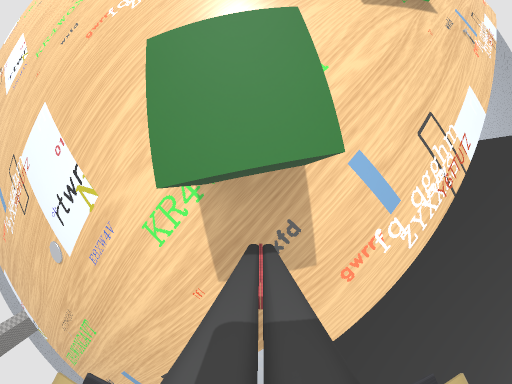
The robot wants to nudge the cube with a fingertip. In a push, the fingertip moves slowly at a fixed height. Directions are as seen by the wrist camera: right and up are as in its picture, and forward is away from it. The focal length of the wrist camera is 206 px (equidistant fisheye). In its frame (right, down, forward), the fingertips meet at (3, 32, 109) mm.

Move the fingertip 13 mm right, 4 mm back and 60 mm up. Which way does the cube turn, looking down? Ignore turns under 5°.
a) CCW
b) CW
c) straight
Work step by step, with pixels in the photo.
The push goes from (260, 250) to (285, 138).
In the photo, it goes mostly up.
The center of mass is at (240, 108). Projected to the push's height, it's at (243, 120).
The push's line passes right of the center of mass.
Pushing up, right of the center of mass, turns it counterclockwise.
Answer: a
